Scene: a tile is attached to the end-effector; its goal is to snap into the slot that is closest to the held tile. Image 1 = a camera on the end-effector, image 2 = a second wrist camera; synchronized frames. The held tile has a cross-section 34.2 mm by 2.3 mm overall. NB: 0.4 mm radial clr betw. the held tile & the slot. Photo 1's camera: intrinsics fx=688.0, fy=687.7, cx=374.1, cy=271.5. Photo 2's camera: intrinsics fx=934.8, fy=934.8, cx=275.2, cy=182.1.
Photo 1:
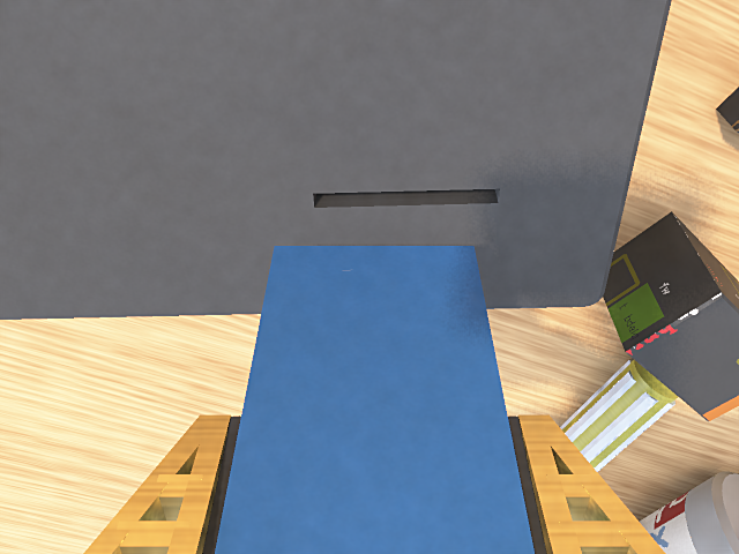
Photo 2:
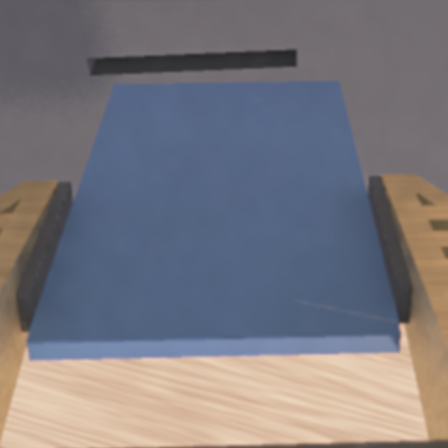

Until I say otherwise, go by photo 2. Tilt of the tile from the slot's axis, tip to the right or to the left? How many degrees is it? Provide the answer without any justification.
0 degrees
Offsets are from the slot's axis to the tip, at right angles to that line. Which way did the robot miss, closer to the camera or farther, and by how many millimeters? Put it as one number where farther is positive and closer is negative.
-1.8 mm
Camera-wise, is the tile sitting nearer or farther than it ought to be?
nearer
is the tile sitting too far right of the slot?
yes
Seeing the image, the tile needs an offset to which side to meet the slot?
The left
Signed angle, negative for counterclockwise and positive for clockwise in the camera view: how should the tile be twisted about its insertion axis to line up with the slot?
-2°
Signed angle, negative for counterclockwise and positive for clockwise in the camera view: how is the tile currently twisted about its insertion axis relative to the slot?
2°
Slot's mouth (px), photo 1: [406, 198]
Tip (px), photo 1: [374, 250]
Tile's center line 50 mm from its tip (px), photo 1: [374, 506]
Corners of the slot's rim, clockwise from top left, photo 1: [313, 193], [499, 188], [498, 203], [314, 207]
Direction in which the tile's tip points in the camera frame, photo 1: [0.00, -0.61, 0.79]
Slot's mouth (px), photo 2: [192, 62]
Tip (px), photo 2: [227, 89]
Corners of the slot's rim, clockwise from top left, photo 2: [86, 58], [297, 49], [297, 67], [89, 75]
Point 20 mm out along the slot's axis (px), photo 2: [186, 108]
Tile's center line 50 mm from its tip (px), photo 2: [218, 265]
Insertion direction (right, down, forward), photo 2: [-0.03, -0.46, 0.89]
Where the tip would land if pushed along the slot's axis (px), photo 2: [228, 55]
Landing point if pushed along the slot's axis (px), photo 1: [374, 203]
